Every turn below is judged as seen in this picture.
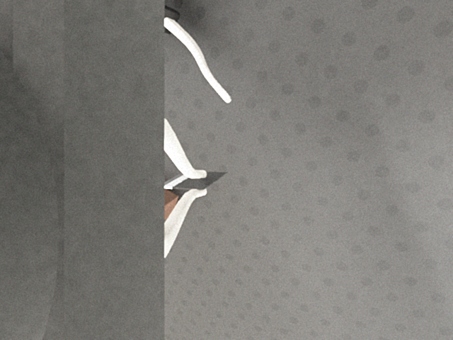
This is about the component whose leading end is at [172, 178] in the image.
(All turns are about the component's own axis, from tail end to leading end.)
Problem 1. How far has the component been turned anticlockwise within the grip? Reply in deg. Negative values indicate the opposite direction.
+20
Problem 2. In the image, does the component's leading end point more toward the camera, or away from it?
away
